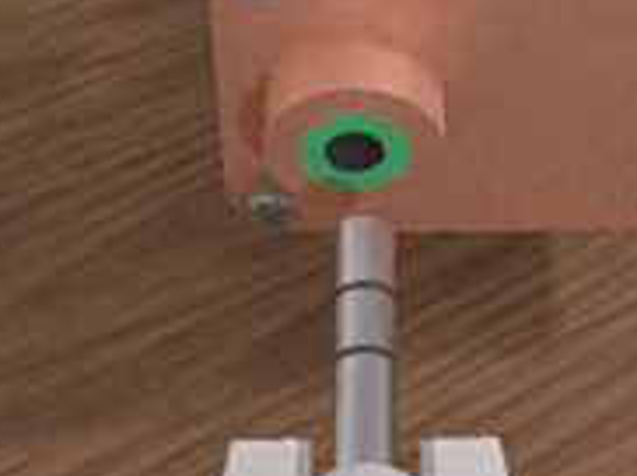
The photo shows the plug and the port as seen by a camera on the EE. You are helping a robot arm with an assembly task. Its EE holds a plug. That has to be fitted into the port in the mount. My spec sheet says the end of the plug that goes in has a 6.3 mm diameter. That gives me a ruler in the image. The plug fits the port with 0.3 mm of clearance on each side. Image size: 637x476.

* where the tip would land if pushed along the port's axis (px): x=364, y=166

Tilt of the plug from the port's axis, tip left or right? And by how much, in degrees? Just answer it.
left, 0.1°

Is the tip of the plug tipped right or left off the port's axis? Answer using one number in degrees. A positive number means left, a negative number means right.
0.1
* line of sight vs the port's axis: 48.8°
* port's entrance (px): x=354, y=151

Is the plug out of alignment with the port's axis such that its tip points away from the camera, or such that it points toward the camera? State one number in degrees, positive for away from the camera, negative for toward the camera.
0.0

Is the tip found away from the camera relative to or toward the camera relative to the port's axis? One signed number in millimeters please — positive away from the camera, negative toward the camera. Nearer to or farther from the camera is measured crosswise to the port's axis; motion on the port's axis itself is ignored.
2.5

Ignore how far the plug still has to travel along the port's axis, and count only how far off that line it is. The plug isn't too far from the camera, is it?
Yes, it is.
